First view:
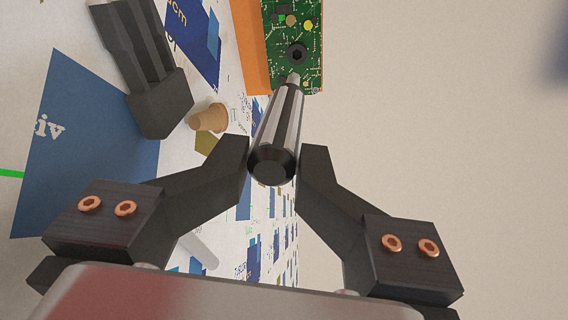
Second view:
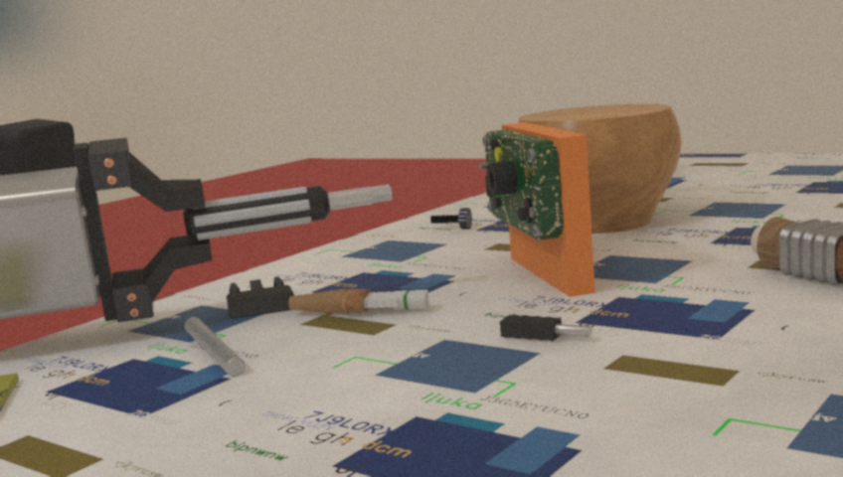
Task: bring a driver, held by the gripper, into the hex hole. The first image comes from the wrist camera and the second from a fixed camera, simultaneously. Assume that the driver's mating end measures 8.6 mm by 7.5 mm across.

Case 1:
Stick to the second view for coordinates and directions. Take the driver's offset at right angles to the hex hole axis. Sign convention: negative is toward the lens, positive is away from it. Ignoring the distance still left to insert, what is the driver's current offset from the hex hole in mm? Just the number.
-1.4
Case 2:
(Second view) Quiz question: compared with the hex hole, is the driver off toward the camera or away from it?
Toward it
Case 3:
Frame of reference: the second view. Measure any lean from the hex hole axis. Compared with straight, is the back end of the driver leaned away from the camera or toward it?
Away from the camera
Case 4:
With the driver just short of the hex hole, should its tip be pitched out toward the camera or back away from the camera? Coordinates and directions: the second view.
Back away from the camera
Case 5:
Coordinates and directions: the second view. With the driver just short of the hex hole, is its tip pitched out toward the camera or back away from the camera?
Out toward the camera
